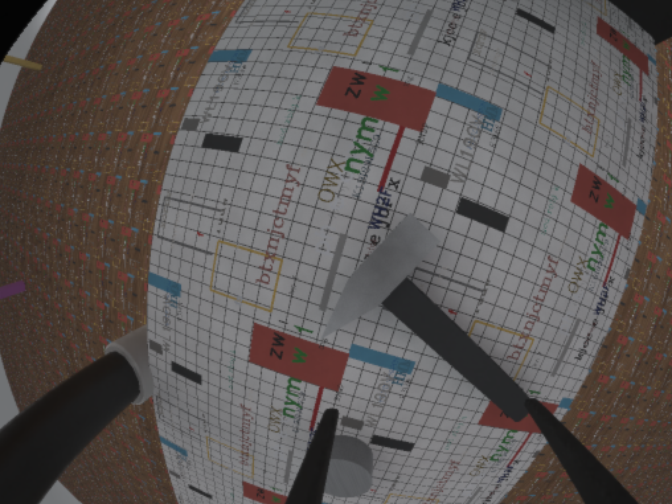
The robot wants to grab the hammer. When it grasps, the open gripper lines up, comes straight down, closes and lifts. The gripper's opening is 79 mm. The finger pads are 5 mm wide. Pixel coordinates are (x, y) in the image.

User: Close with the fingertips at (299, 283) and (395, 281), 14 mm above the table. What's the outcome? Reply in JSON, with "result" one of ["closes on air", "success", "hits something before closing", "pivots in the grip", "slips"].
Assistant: {"result": "hits something before closing"}
